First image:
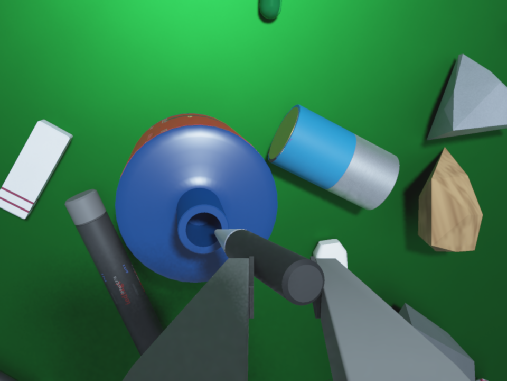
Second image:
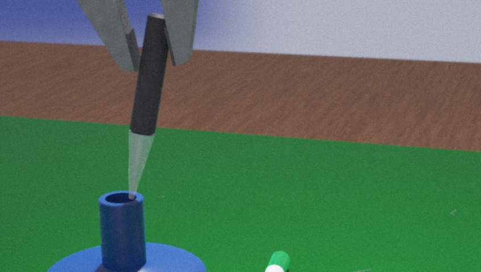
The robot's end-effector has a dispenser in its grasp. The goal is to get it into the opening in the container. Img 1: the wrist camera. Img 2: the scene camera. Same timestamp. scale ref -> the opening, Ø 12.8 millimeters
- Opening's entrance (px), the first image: x=203, y=229
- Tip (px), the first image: x=217, y=232
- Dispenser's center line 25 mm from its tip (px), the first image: x=238, y=244
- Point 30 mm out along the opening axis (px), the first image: x=210, y=258
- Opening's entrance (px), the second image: x=120, y=197
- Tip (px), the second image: x=131, y=198
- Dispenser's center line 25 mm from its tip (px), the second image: x=141, y=138
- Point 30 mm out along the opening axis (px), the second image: x=116, y=126
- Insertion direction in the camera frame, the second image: [0.02, 0.96, 0.28]
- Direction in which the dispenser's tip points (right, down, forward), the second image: [-0.18, 0.97, 0.17]
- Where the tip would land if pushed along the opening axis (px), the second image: x=131, y=199
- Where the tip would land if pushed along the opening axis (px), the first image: x=217, y=232
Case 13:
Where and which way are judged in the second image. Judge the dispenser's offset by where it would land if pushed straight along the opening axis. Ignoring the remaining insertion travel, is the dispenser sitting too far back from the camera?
No.
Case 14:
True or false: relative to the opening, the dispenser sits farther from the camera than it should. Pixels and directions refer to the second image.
False
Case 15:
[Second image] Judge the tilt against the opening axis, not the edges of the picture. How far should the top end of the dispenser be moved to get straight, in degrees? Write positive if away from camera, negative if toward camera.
-4°
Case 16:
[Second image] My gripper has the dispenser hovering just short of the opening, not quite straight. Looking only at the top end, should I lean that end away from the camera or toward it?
Toward the camera.
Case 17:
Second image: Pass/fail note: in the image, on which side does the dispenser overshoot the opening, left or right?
Right
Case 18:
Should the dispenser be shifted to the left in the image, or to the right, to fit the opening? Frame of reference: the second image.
It should be shifted to the left.
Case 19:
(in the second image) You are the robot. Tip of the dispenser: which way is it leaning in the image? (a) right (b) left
b
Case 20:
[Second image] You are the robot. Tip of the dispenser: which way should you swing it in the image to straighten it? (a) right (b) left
a
